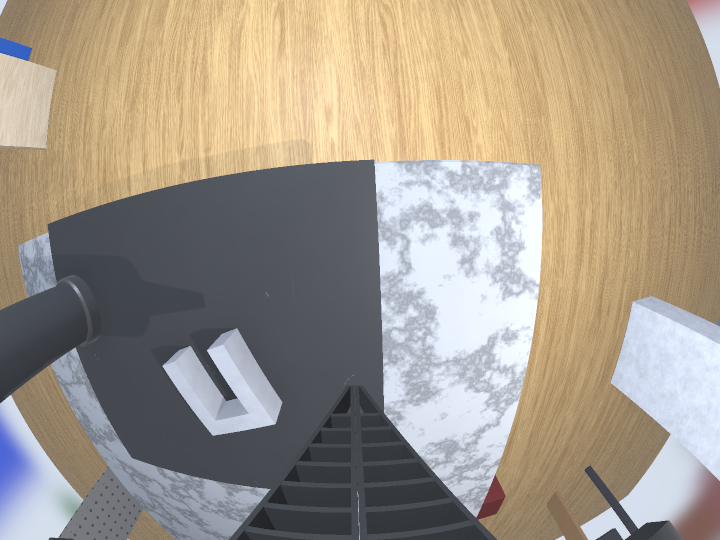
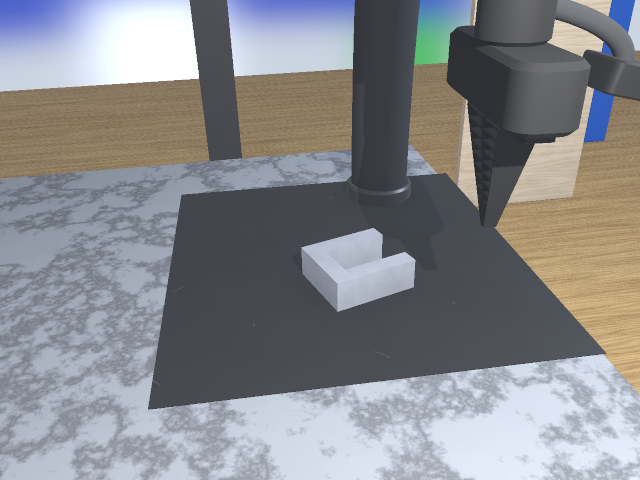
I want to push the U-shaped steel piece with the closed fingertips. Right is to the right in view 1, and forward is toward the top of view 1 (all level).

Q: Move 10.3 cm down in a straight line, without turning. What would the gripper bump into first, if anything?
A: Nothing
